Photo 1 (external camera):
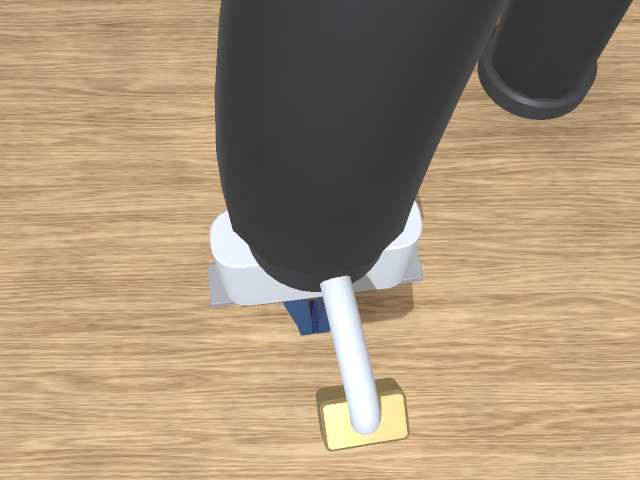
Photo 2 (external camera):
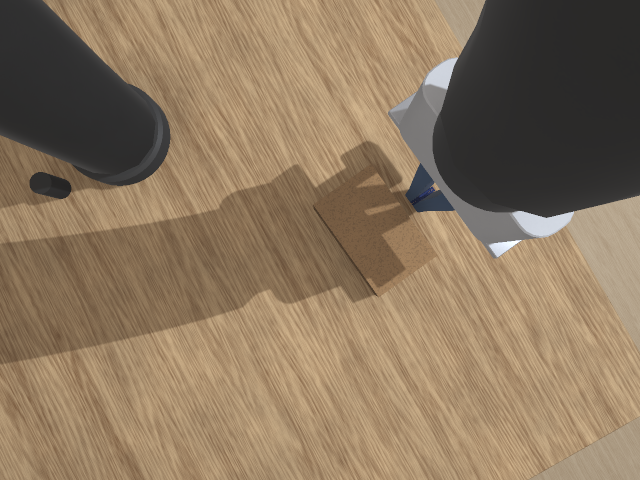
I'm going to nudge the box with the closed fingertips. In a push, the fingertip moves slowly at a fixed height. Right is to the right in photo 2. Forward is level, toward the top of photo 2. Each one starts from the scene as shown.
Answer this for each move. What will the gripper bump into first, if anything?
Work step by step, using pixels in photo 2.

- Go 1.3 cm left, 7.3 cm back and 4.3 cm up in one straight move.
Path of the gripper's tip: (417, 199) to (415, 284)
Height above the table: 0.7 cm to 4.9 cm
After 2.2 cm, a finger hits the box at (405, 212).
Answer: The box

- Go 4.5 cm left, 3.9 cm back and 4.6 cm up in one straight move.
Path of the gripper's tip: (417, 199) to (374, 239)
Height above the table: 0.7 cm to 5.3 cm
After 1.8 cm, a finger hits the box at (397, 201).
Answer: The box
